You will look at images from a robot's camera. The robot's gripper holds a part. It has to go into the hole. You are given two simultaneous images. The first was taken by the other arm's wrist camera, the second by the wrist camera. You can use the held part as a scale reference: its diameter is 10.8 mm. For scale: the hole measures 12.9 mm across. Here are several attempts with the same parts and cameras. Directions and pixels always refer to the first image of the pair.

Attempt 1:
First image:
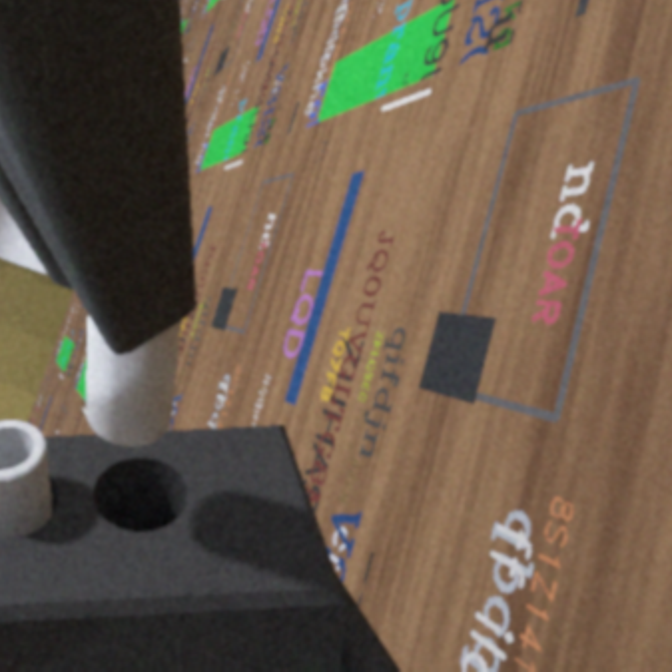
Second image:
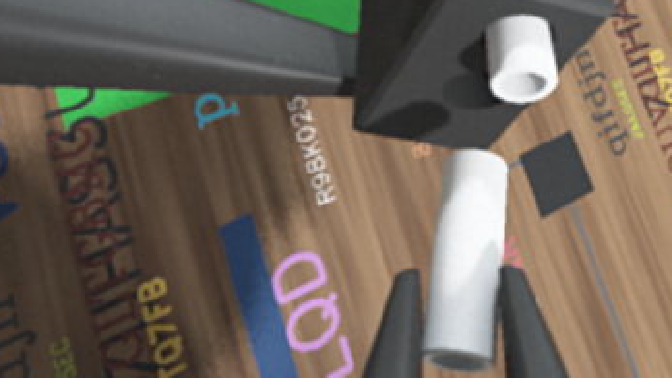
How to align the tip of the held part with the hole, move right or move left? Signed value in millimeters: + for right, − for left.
1.0
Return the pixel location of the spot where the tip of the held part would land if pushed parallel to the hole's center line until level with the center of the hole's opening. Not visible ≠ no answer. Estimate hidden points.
[133, 502]

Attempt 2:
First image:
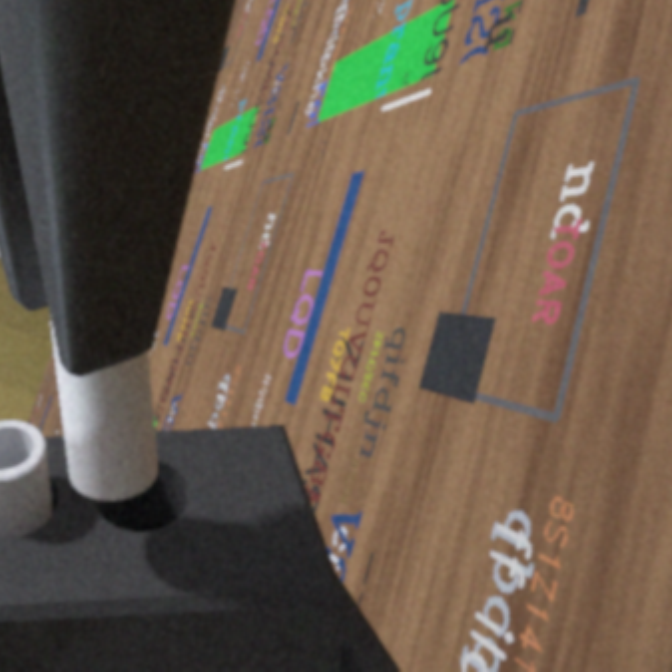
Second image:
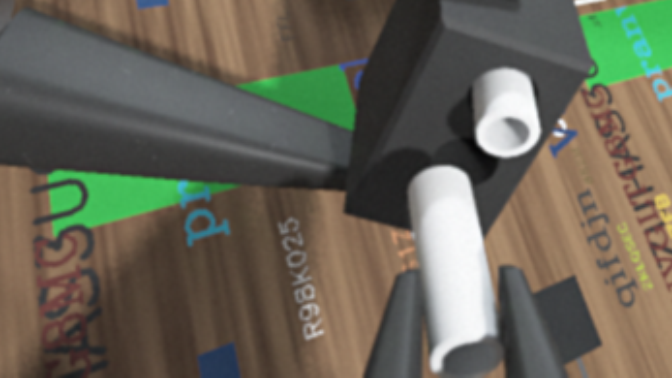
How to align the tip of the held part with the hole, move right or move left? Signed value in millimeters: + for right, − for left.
3.3
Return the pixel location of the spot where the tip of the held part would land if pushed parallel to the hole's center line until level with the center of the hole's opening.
[117, 536]

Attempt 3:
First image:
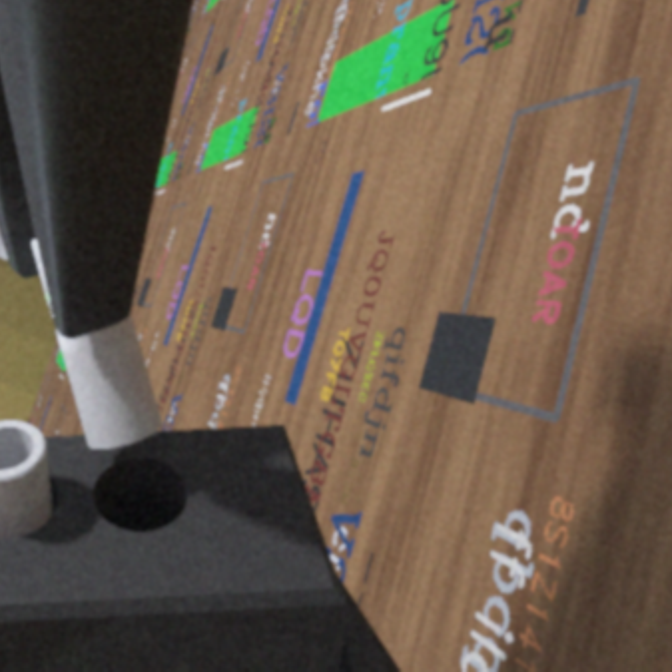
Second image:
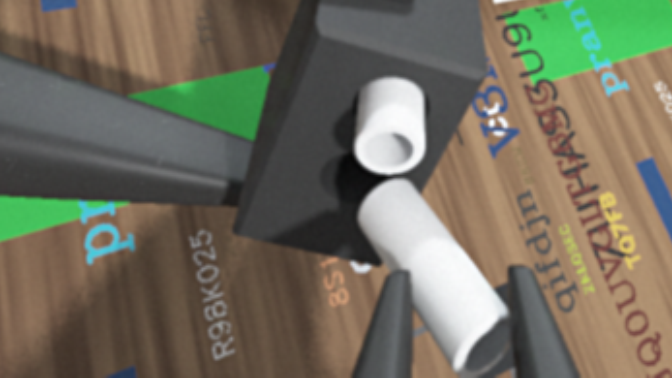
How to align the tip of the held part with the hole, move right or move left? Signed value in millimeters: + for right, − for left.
1.7
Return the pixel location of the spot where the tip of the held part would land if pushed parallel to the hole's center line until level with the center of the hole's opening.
[126, 464]

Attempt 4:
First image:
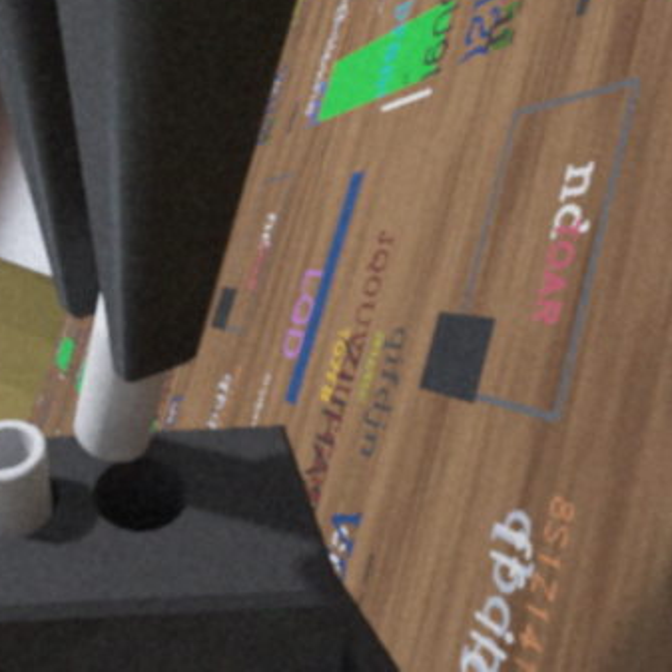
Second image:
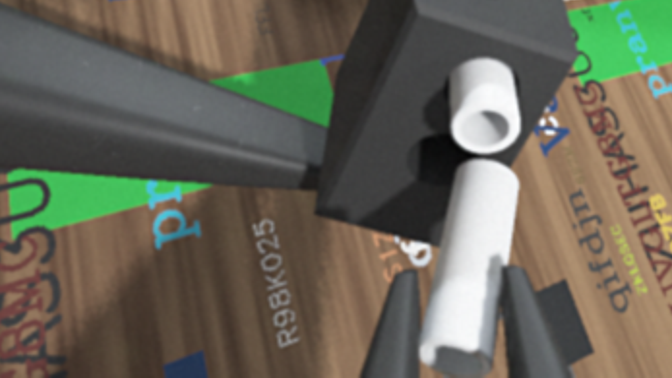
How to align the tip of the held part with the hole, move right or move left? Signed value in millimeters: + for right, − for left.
3.4
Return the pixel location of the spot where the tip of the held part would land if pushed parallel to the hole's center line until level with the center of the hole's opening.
[114, 456]
